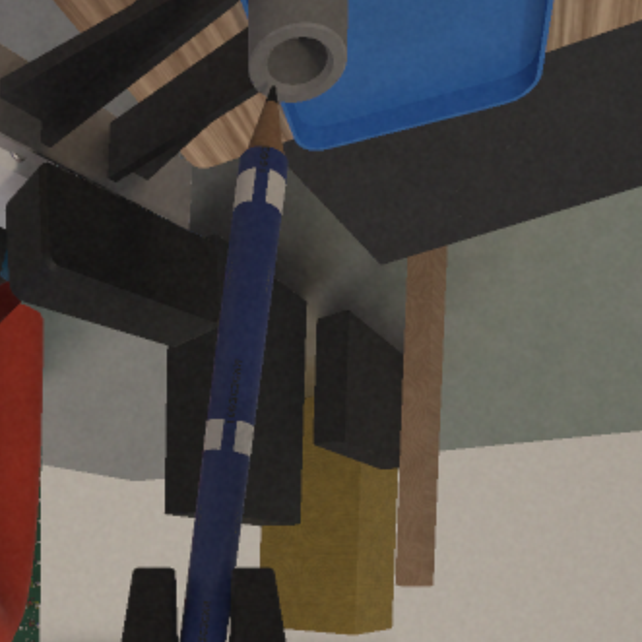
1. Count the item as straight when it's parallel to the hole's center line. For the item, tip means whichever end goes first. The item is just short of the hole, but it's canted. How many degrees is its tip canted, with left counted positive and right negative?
-7°
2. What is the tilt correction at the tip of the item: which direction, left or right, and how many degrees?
Left, 7°
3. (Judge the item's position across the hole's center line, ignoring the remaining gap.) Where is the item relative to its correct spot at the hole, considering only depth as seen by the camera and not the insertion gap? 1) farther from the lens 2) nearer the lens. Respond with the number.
1
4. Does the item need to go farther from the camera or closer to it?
Closer to the camera, by 1.4 mm.
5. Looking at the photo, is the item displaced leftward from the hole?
Yes
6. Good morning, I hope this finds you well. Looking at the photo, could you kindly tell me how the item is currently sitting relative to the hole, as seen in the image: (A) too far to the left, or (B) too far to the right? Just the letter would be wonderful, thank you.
A
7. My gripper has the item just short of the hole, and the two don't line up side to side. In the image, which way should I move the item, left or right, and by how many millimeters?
Right, 4.8 mm
